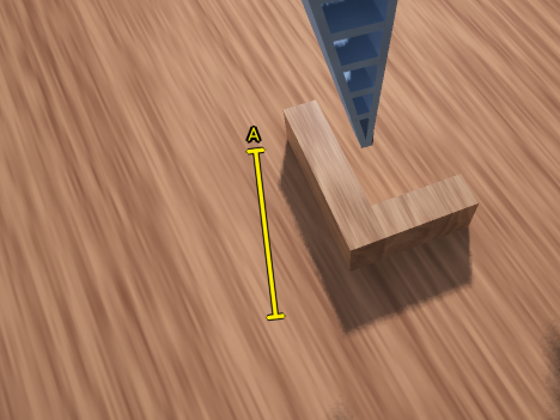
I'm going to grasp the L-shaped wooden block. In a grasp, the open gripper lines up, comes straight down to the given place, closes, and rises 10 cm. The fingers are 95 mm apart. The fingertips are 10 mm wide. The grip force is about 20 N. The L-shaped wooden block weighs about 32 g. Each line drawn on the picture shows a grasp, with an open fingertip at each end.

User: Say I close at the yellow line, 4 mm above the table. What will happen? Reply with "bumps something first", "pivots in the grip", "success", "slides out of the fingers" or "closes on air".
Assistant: closes on air
